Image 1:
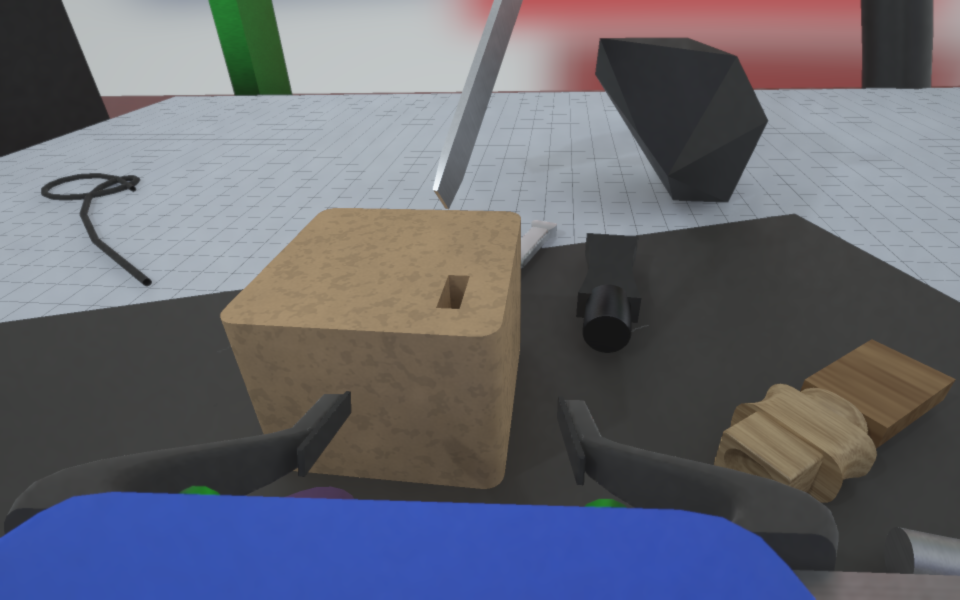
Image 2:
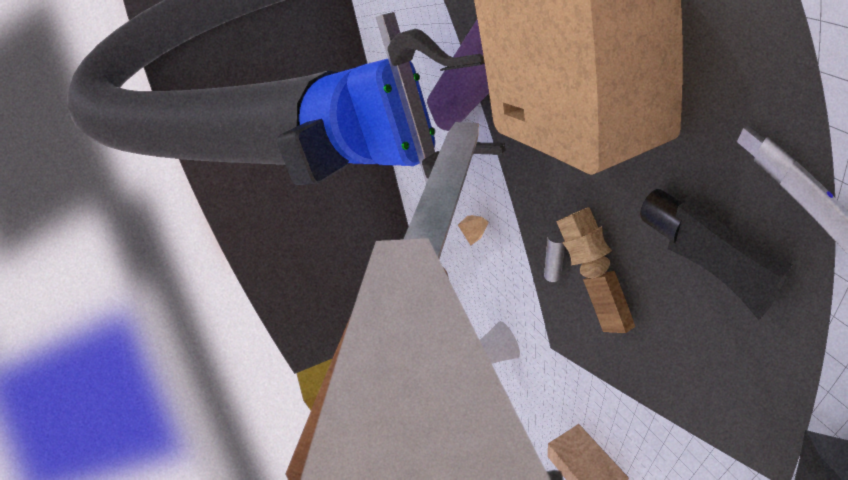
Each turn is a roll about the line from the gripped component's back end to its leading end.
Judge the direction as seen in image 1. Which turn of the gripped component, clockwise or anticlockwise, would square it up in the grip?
anticlockwise
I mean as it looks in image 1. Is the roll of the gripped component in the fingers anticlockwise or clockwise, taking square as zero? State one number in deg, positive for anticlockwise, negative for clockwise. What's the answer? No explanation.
-5
